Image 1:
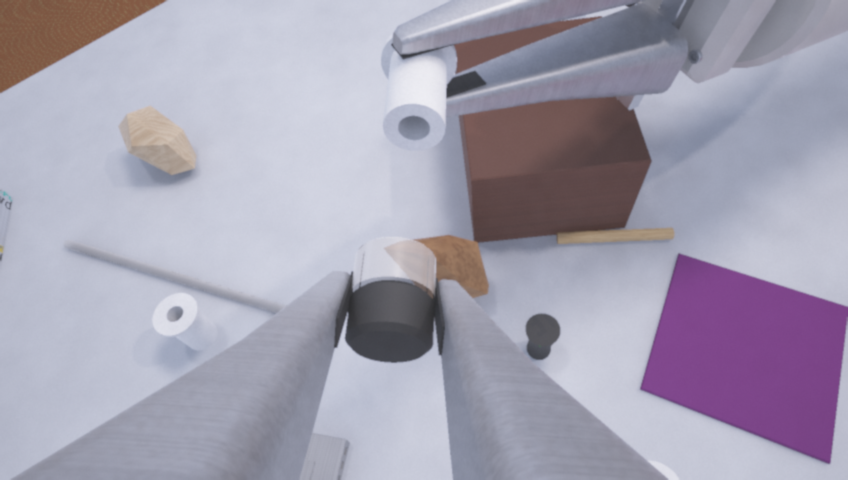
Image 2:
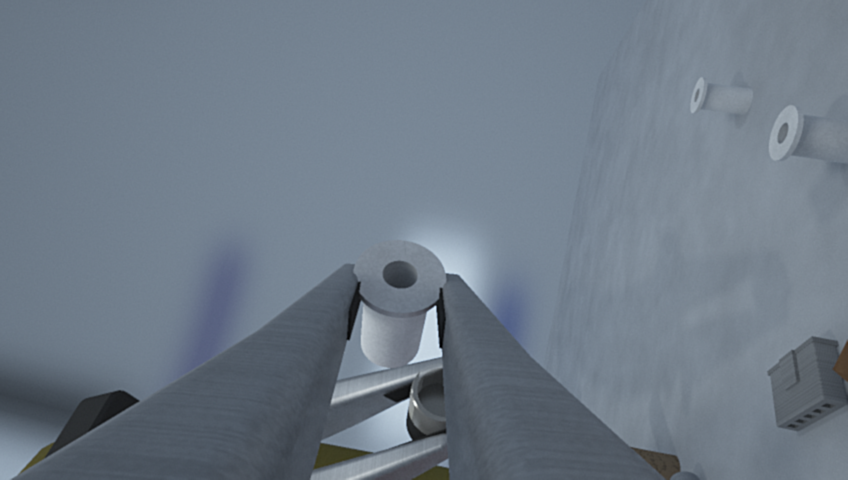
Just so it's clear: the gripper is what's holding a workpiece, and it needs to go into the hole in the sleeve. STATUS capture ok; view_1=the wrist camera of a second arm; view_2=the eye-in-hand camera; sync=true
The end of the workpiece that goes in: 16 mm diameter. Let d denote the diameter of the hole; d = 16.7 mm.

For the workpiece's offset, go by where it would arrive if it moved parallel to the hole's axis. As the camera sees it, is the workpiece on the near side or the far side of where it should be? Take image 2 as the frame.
the near side
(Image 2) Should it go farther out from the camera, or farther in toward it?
Farther out from the camera, 4 mm.
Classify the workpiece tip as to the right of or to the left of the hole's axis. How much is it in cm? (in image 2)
left, 1.8 cm
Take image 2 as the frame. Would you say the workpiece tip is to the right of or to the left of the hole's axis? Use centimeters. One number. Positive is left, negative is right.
1.8
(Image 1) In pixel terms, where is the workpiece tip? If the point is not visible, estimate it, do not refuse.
[414, 128]
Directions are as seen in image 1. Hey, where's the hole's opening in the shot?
[396, 259]
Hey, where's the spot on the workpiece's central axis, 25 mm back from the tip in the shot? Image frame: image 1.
[418, 67]
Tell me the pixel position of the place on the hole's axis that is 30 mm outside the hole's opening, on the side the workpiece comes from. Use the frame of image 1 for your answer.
[403, 170]
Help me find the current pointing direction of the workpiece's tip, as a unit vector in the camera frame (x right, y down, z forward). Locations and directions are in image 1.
[-0.04, 0.80, -0.59]
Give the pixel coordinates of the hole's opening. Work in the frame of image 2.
[443, 391]
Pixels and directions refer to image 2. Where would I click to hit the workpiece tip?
[390, 341]
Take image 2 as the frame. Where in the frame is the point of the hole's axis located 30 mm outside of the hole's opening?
[457, 339]
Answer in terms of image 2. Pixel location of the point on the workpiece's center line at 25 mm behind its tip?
[398, 284]
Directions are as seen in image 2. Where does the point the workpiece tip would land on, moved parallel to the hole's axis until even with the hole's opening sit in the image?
[385, 391]
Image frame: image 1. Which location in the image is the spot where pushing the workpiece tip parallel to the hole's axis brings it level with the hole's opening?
[407, 216]
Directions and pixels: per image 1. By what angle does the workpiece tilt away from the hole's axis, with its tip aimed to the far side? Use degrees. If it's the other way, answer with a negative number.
-1
